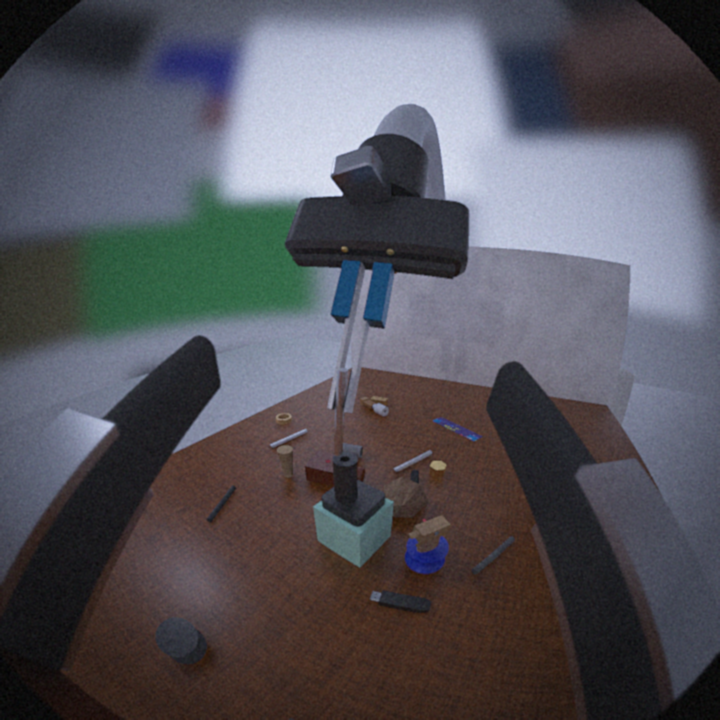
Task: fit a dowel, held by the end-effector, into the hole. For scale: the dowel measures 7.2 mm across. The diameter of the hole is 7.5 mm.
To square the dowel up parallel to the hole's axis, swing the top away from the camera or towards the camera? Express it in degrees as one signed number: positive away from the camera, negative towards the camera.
+2.6
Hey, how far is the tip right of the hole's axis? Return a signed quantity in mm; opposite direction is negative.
-5.1
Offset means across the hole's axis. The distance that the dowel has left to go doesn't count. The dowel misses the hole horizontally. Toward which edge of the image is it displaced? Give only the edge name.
left
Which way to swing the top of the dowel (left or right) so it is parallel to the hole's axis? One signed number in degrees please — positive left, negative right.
+4.4
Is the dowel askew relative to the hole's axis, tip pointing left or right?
Left
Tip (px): (337, 453)
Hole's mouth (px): (344, 458)
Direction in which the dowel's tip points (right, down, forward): [-0.08, 0.95, 0.31]
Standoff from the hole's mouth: 4.1 mm
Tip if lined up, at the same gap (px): (344, 454)
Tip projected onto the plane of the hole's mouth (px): (338, 457)
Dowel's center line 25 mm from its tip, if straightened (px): (336, 424)
